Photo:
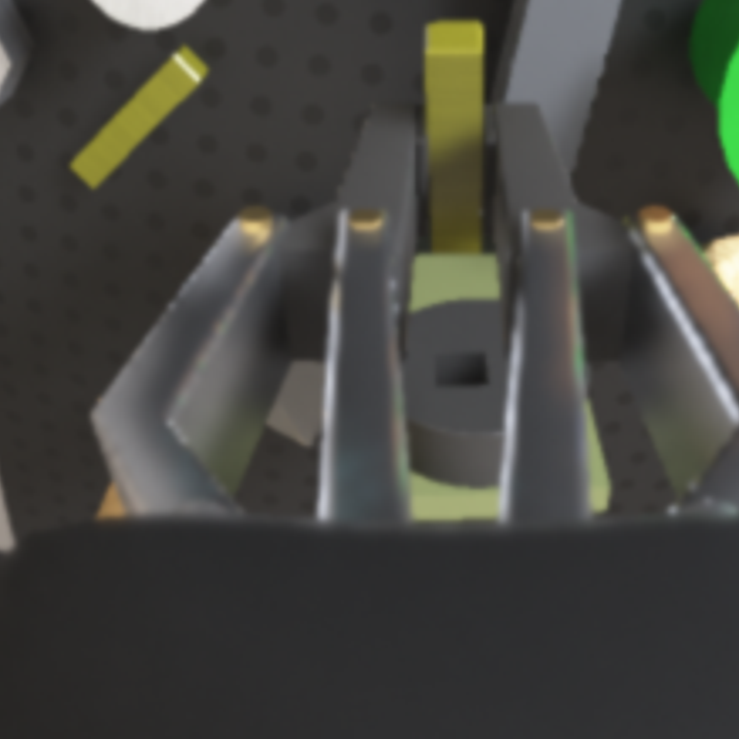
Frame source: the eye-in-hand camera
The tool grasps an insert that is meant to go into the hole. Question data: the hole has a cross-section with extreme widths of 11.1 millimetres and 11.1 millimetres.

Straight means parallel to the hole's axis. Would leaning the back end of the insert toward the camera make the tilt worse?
Yes
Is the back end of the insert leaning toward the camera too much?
Yes
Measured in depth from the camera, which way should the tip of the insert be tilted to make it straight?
Toward the camera
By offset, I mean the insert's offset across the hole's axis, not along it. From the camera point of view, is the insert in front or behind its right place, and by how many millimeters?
Behind, 11 mm
